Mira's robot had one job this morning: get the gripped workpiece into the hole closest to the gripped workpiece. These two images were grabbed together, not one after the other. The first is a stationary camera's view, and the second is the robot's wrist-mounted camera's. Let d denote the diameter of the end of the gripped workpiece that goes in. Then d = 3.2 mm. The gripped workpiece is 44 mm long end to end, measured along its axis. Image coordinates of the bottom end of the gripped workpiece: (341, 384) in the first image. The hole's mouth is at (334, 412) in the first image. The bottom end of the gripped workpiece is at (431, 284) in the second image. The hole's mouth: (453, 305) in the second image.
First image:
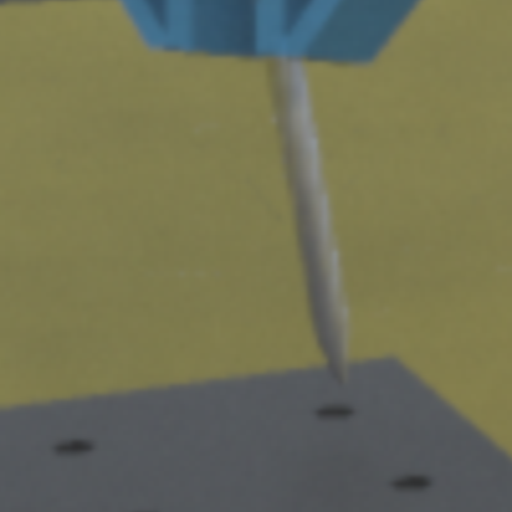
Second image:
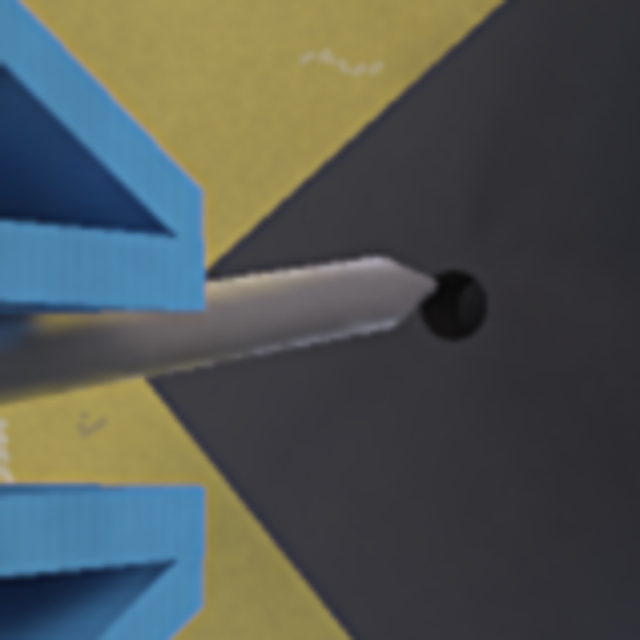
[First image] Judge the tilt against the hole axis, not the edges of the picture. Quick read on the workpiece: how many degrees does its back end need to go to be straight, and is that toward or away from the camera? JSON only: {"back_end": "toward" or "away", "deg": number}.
{"back_end": "toward", "deg": 4}
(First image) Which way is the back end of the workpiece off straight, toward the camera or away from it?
Away from the camera, by 4°.
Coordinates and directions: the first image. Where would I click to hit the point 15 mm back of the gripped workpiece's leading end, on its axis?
(311, 216)
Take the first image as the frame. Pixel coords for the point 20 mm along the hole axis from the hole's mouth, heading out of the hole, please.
(322, 189)
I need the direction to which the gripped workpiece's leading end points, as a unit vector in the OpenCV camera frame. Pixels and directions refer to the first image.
[0.14, 0.97, 0.21]
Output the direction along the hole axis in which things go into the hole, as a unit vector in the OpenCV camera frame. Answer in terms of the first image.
[0.01, 0.97, 0.25]
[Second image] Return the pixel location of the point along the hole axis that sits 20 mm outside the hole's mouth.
(213, 284)
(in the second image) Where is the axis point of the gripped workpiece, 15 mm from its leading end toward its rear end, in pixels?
(252, 315)
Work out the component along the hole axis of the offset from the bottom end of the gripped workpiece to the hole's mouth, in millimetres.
3 mm
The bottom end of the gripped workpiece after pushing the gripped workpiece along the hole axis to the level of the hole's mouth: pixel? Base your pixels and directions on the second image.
(458, 286)
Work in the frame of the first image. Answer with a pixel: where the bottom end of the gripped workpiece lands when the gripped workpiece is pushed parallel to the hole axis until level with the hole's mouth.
(343, 413)
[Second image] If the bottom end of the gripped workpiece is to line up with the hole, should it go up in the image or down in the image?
Down
